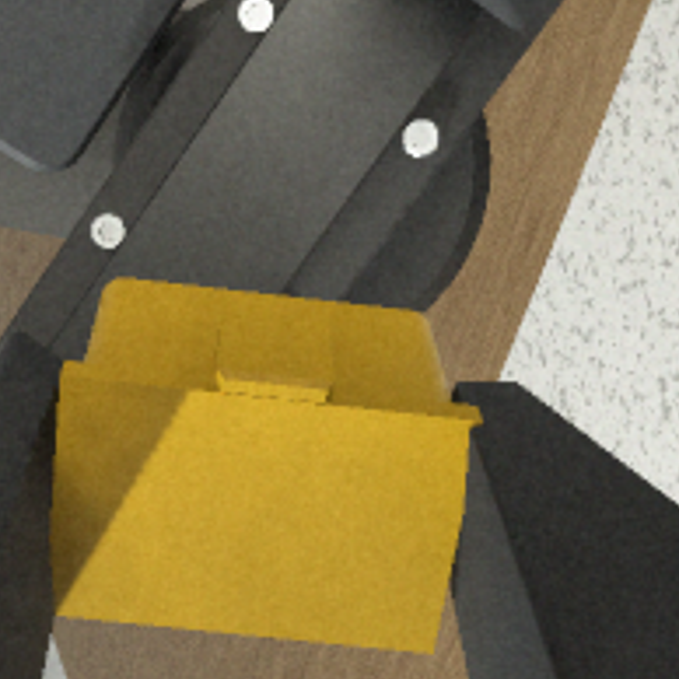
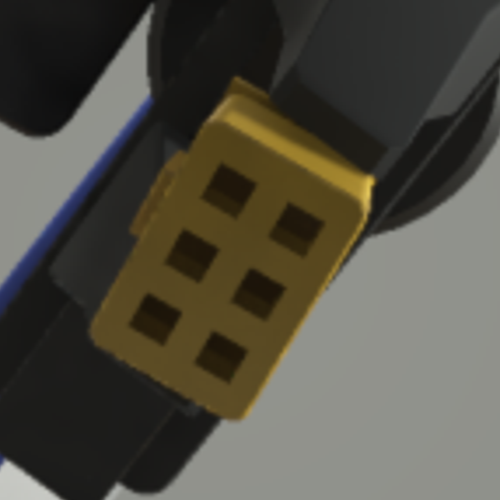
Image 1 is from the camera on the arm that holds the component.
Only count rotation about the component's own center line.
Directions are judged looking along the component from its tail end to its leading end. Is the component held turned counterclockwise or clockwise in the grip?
clockwise

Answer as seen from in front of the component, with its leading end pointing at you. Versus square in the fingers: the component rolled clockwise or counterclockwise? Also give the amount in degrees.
counterclockwise, 7 deg

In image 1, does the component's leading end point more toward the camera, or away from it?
away
